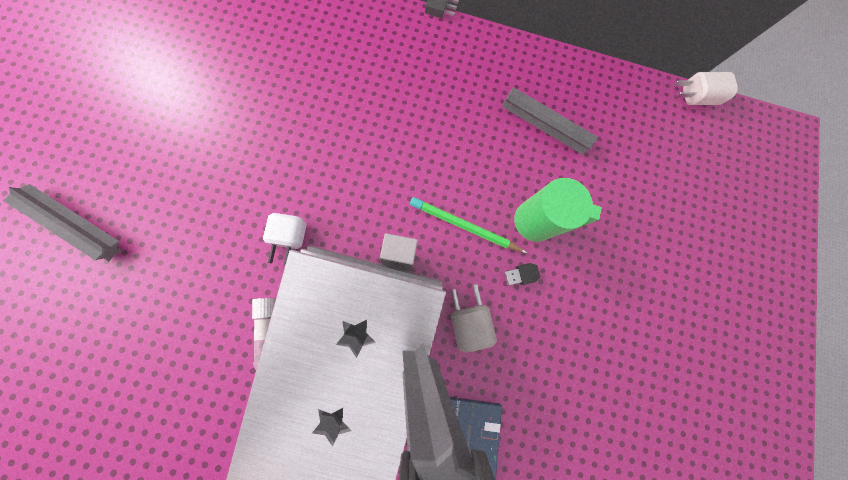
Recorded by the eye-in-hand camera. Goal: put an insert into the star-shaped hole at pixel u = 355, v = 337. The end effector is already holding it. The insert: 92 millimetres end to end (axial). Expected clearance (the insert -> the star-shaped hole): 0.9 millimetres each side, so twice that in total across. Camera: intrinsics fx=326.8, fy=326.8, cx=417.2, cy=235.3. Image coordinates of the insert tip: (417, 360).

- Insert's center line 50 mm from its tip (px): (426, 406)
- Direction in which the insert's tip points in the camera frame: [-0.08, 0.01, 1.00]
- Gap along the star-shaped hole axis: 7.7 mm
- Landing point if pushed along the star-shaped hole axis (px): (417, 355)
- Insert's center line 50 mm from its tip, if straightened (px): (420, 406)
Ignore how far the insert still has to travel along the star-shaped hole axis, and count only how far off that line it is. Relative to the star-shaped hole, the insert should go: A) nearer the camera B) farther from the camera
A
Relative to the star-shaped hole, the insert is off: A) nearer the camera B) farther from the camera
B
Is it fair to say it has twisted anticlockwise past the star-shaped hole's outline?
Yes
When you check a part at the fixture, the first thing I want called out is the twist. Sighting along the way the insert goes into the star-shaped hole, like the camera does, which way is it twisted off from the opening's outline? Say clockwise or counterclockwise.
counterclockwise
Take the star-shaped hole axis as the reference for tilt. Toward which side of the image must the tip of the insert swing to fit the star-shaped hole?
Right
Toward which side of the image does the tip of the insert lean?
Left
